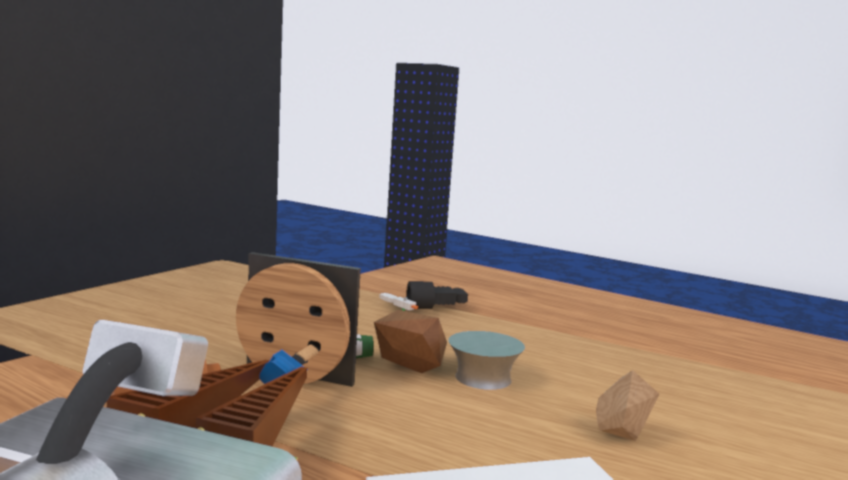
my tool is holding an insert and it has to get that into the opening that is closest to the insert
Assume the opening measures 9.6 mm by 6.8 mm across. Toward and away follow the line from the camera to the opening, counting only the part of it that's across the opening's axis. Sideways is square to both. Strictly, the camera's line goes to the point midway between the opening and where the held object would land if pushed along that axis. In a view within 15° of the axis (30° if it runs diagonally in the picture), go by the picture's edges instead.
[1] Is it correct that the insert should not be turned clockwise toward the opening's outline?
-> Yes
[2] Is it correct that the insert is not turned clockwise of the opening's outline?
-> No
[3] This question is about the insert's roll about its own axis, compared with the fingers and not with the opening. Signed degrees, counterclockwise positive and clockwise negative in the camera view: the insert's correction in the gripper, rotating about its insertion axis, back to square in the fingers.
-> 29°
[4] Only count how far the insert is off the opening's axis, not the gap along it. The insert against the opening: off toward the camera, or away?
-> toward the camera
